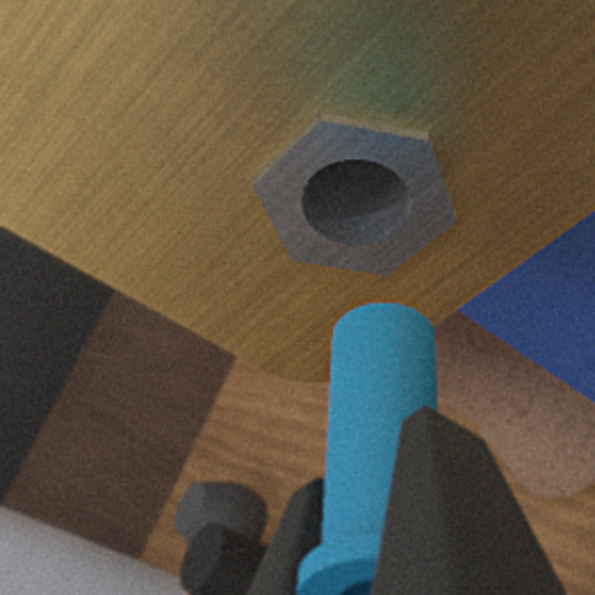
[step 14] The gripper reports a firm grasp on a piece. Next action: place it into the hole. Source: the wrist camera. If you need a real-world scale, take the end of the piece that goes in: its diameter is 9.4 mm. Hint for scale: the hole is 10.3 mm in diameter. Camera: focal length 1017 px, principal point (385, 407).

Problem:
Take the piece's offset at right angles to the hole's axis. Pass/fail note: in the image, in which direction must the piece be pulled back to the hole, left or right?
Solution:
Left
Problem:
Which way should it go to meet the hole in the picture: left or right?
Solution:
Left
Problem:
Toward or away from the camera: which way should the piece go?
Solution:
Toward the camera
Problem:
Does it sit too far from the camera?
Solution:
Yes.
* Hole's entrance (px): (356, 204)
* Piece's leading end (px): (384, 338)
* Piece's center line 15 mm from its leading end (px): (383, 475)
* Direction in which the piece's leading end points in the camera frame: [0.00, -0.78, 0.62]
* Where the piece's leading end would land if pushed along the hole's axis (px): (384, 250)
